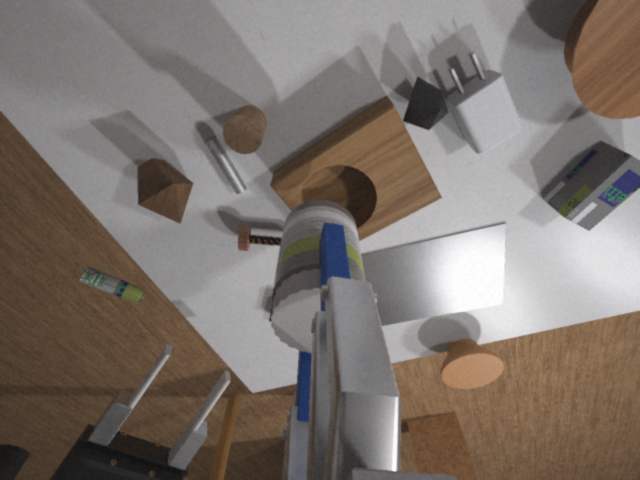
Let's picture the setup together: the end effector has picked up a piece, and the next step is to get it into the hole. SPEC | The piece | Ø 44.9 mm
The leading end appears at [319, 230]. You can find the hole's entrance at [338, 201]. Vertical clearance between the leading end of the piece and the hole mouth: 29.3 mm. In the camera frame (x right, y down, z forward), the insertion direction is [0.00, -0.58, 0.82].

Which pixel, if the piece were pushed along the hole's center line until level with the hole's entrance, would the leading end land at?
[319, 206]
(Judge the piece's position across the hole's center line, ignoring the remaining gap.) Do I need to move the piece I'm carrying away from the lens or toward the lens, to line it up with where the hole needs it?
I need to move it toward the lens.
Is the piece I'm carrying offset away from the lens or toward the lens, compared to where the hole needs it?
It's offset away from the lens.
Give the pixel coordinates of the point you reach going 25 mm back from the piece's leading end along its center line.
[319, 255]
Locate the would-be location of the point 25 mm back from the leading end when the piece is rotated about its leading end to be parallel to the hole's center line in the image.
[319, 255]
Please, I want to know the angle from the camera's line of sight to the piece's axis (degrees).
34
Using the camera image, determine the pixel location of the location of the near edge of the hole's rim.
[337, 165]
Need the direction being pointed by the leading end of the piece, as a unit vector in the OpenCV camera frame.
[0.00, -0.58, 0.82]
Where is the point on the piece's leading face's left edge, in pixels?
[287, 231]
